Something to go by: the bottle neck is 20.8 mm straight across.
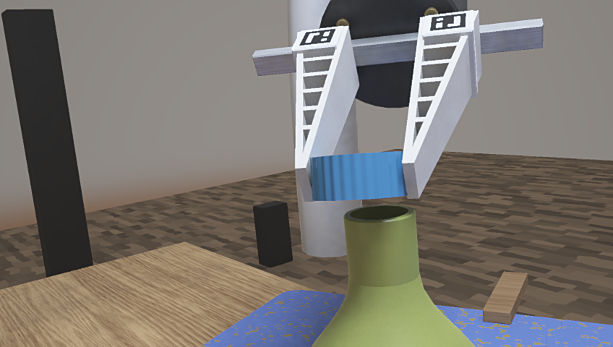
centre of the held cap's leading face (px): (360, 197)
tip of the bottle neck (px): (379, 212)
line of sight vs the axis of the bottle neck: 77 degrees
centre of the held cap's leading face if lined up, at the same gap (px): (377, 194)
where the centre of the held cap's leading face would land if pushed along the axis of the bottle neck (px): (361, 215)
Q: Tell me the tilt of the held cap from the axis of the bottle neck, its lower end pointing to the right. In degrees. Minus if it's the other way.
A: -1
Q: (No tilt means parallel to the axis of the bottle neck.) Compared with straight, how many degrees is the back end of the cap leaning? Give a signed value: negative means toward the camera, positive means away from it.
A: +10°
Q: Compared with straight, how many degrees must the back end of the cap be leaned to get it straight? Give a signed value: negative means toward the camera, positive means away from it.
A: -10°
